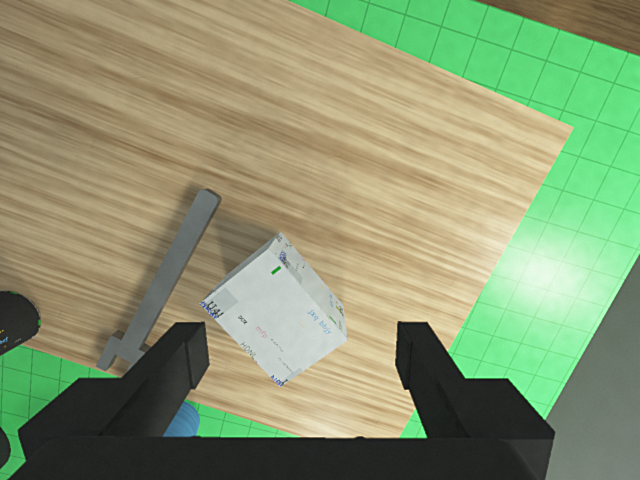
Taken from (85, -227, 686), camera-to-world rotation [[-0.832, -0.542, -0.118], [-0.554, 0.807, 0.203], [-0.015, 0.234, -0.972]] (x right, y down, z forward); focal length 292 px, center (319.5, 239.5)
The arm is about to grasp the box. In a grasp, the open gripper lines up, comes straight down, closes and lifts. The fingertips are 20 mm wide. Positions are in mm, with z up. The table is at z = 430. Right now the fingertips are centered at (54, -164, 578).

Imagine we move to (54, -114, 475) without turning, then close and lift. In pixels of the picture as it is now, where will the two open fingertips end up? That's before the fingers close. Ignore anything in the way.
(227, 313) and (326, 313)

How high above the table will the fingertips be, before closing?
45 mm

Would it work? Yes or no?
No

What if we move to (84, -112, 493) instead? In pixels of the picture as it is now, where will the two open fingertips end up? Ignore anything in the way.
(182, 306) and (290, 306)

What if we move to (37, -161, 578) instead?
(239, 366) and (424, 366)

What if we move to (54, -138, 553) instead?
(203, 351) and (353, 351)

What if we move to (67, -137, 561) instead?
(171, 349) and (332, 349)

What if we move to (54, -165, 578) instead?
(208, 341) and (397, 341)

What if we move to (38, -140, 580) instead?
(211, 404) and (392, 405)

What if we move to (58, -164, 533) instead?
(232, 292) and (370, 292)
